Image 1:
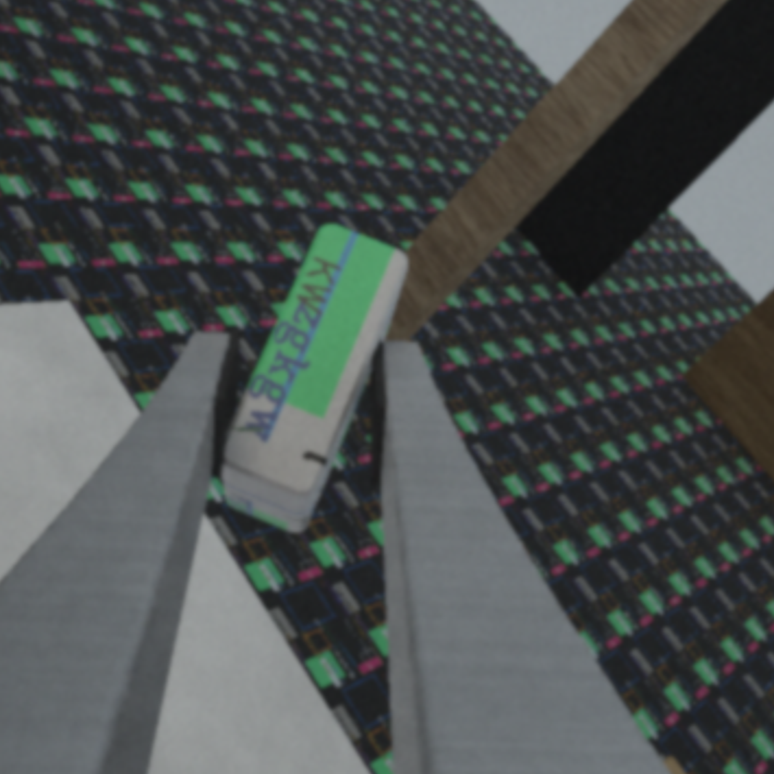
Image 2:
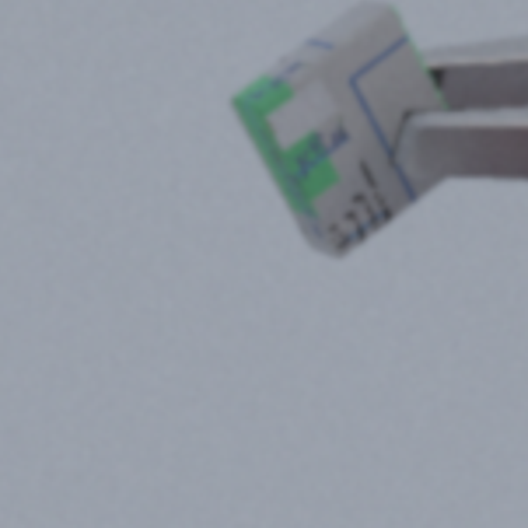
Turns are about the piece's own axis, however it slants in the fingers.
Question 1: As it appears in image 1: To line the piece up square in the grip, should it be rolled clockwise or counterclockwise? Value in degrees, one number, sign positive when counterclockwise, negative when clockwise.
19.7
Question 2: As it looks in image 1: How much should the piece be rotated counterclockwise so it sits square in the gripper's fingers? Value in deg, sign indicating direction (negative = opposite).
19.7
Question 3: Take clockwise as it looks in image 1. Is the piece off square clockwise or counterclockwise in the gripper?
clockwise
